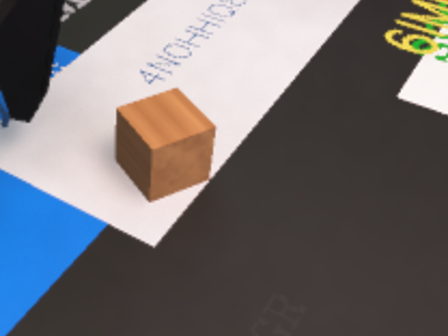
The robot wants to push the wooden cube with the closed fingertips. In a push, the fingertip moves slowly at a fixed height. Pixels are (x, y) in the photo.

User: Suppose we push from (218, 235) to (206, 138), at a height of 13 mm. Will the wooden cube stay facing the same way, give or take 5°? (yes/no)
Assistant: no
